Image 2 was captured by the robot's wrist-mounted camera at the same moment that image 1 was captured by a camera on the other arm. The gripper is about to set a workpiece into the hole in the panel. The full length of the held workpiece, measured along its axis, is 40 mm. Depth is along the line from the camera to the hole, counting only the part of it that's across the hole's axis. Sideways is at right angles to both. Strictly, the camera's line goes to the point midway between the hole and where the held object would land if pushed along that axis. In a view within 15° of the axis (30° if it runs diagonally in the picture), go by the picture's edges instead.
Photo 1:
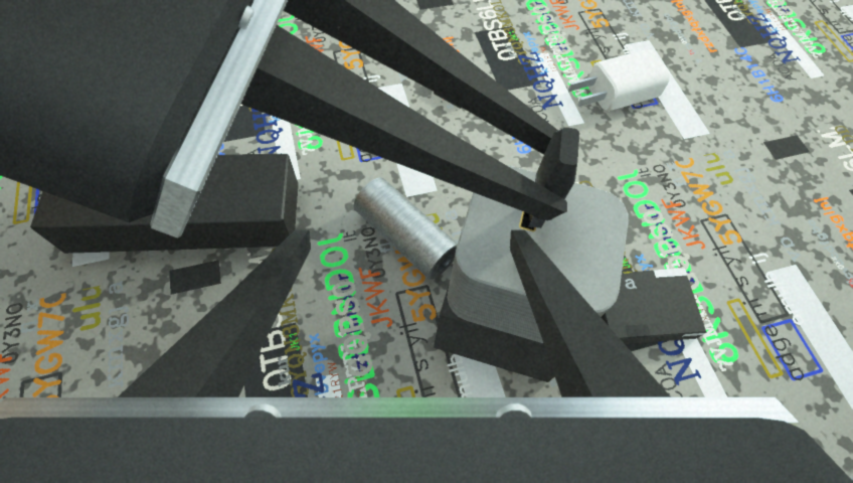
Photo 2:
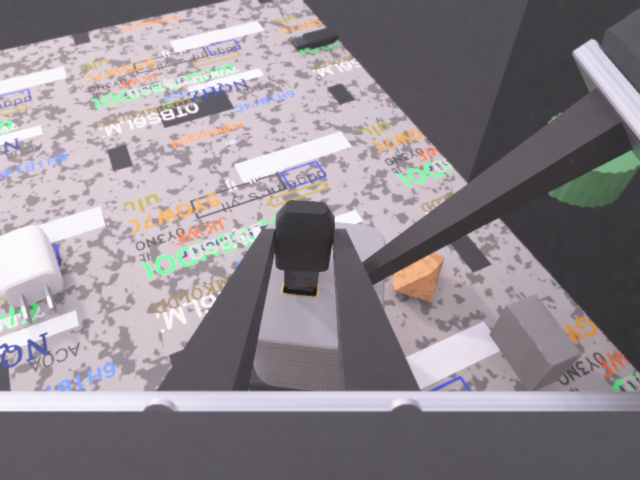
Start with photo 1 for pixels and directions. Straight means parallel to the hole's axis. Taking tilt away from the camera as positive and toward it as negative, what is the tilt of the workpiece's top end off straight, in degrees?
-4°

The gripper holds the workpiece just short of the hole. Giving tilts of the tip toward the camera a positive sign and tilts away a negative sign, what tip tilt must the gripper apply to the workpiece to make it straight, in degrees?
+4°

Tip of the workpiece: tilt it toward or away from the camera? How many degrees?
Toward, 4°

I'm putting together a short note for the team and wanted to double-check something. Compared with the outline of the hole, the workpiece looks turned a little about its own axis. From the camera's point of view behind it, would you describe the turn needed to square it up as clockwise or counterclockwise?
Clockwise

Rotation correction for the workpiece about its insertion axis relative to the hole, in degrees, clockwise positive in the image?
+7

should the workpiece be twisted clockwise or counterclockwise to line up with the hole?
clockwise

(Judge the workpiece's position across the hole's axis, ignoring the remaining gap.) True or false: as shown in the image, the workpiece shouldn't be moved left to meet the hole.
False

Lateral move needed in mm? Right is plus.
-1.6 mm
